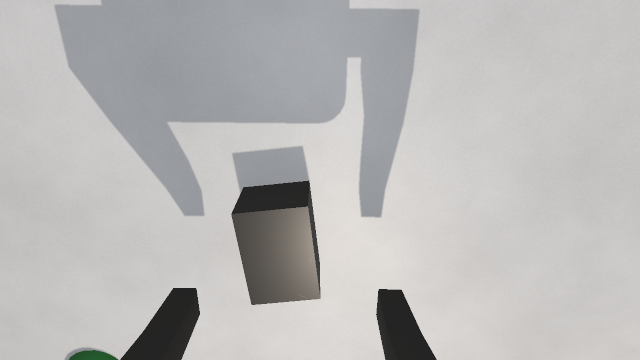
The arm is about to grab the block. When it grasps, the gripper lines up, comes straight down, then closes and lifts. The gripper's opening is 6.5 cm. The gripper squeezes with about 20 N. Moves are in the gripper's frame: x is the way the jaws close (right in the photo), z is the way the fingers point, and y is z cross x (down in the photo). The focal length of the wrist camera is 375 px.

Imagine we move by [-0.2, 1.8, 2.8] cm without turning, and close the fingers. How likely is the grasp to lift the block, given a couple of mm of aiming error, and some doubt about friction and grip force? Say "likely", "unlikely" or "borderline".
unlikely

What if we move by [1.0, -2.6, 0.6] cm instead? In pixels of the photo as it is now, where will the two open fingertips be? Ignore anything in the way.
[225, 230] and [409, 231]

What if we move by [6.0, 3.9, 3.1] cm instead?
[352, 322] and [486, 323]
